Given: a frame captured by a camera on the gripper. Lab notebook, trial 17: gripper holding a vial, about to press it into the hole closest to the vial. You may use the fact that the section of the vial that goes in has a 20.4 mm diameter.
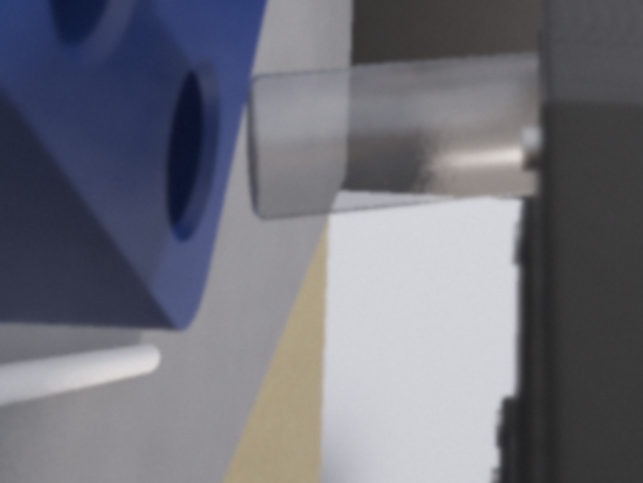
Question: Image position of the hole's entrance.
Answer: (195, 147)

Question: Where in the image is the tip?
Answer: (252, 147)

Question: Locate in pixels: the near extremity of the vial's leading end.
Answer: (246, 145)

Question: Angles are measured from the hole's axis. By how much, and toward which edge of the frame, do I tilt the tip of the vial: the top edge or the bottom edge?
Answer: 8° toward the top edge

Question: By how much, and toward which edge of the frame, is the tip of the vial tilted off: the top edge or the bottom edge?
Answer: 8° toward the bottom edge

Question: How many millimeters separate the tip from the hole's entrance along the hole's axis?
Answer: 7.9 mm

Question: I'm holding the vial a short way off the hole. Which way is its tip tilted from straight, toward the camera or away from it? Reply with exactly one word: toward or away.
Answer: toward

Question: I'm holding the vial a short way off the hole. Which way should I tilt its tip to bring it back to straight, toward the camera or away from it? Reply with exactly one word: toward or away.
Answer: away

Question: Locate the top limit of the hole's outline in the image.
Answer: (204, 70)

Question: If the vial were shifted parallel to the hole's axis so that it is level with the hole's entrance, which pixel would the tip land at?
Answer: (195, 144)

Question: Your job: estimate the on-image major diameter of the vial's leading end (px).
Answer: 132

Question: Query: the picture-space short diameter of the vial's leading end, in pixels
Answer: 12

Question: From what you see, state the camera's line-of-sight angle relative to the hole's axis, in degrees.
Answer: 75

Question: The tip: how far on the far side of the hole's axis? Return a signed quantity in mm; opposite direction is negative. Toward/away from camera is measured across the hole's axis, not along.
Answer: 0.1
